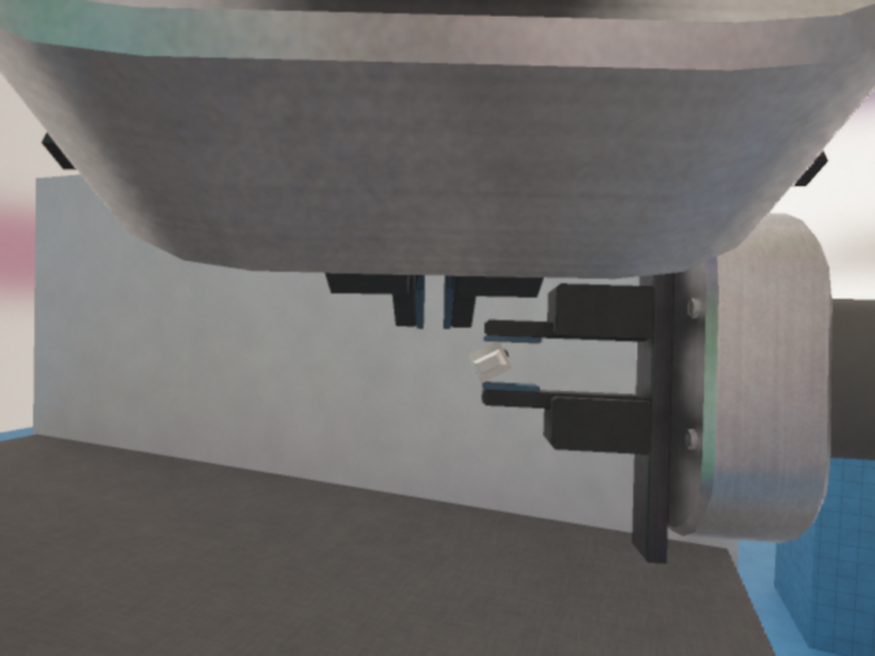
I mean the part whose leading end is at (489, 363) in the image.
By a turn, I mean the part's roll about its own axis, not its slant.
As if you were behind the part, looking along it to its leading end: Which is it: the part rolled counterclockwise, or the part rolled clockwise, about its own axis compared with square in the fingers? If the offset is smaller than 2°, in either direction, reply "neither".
Clockwise

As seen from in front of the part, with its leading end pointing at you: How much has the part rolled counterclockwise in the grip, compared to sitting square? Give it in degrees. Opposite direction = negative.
28.0

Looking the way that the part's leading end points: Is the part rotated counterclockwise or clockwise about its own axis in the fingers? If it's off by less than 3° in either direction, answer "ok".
Clockwise

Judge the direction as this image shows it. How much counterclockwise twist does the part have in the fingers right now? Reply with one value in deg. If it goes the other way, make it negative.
28.0
